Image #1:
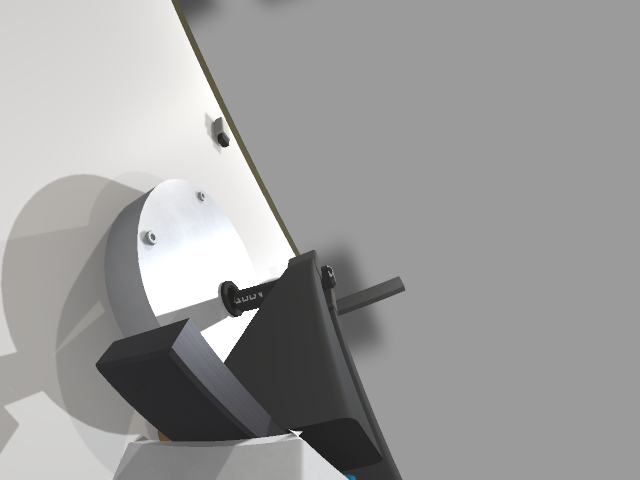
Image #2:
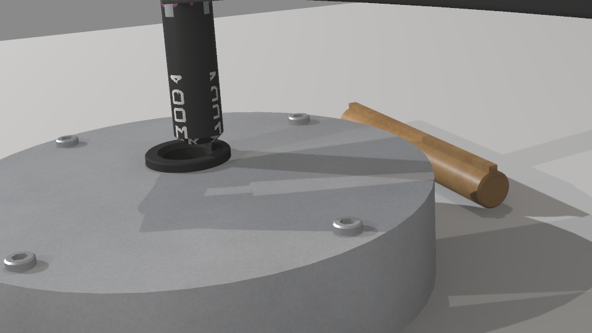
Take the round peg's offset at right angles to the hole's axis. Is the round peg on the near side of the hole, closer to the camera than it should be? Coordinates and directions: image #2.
No
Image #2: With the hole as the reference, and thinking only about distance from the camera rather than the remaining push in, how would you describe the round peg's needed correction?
Closer to the camera
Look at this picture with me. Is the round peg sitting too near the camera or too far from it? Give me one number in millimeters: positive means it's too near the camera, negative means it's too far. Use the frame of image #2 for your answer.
-1.3 mm
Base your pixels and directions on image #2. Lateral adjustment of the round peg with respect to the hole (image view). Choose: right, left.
Left
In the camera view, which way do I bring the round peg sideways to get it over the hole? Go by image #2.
To the left
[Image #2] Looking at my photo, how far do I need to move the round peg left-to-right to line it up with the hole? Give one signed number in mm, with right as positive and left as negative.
-3.5 mm
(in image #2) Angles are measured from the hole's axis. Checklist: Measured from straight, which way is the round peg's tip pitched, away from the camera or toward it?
The tip is pitched 5° toward the camera.
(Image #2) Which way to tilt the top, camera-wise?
Toward the camera.
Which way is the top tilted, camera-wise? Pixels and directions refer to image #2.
Away from the camera.
